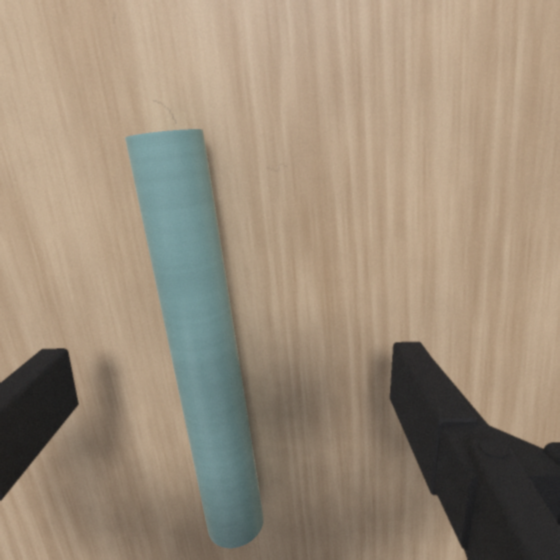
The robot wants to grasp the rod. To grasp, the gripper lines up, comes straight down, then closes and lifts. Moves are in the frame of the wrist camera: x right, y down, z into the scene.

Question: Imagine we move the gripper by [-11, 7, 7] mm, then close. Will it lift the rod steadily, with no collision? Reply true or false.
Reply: false

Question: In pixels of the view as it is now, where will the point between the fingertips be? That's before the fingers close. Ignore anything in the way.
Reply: [199, 390]

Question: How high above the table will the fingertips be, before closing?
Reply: 27 mm
